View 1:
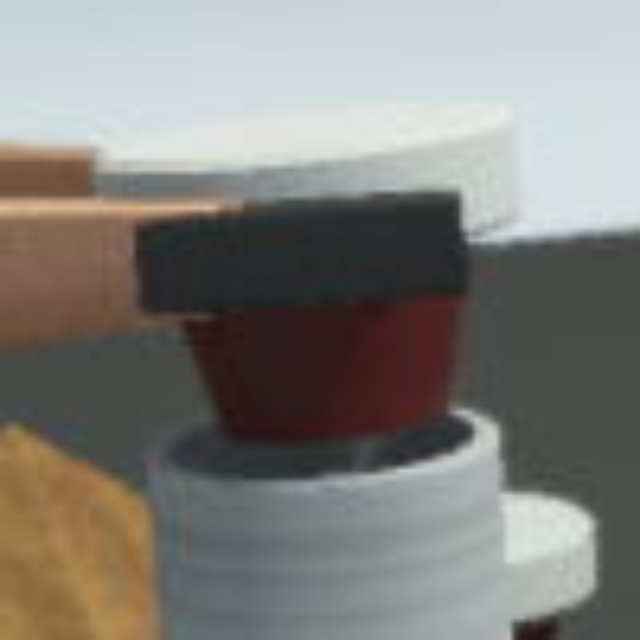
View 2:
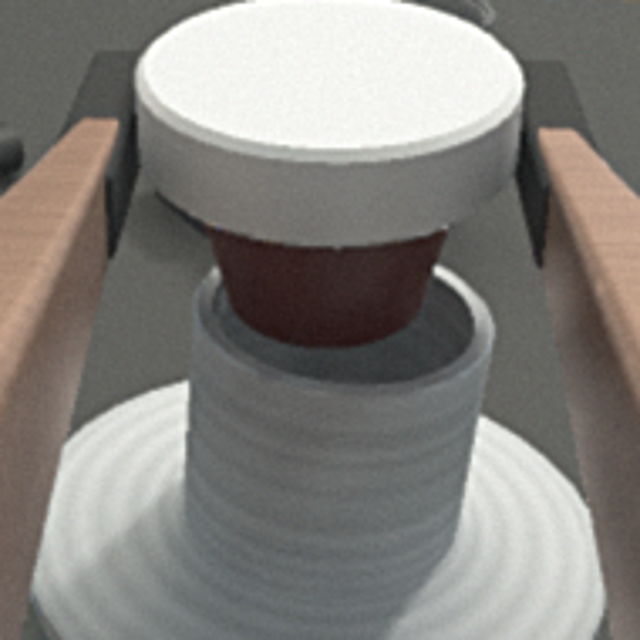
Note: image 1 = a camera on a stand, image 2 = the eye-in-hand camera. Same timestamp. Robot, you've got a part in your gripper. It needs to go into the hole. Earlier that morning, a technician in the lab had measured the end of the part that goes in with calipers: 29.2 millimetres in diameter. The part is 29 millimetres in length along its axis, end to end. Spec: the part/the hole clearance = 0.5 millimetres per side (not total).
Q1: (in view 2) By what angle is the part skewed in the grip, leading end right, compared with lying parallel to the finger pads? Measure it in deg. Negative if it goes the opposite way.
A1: 0

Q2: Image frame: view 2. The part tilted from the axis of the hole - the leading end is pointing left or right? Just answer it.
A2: Right

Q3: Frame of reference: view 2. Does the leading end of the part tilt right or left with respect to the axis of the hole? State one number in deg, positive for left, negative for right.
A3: -4

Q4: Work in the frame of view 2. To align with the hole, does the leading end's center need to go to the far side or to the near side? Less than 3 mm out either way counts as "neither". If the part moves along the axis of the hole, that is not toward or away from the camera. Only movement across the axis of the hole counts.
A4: neither

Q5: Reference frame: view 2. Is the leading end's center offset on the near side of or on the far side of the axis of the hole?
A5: Far side

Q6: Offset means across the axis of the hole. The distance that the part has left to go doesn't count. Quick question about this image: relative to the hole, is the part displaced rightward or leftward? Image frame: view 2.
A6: It's displaced leftward.

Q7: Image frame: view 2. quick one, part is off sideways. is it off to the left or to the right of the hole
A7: to the left

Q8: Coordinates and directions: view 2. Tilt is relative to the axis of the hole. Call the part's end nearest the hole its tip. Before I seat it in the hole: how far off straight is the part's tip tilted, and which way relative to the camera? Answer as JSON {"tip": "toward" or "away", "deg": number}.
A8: {"tip": "away", "deg": 3}

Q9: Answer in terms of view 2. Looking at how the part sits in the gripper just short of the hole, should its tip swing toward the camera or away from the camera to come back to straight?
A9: Its tip should swing 3° toward the camera.
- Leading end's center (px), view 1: (337, 423)
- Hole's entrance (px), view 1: (322, 440)
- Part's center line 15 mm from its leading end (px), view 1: (319, 271)
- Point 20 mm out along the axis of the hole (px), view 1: (308, 238)
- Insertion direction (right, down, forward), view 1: [0.05, 0.97, 0.23]
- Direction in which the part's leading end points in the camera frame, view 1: [0.10, 0.98, 0.16]
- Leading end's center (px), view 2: (325, 293)
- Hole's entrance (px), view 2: (344, 310)
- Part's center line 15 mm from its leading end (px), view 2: (327, 178)
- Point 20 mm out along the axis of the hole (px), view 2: (362, 152)
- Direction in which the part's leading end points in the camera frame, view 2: [-0.02, 0.90, 0.43]
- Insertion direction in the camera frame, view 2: [-0.10, 0.92, 0.39]
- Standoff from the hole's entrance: 1.1 mm
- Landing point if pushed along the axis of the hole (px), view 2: (324, 301)
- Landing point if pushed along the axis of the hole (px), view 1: (337, 434)

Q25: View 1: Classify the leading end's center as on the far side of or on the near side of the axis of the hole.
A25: Far side

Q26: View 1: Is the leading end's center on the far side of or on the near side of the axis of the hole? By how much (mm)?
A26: Far side, 2.4 mm
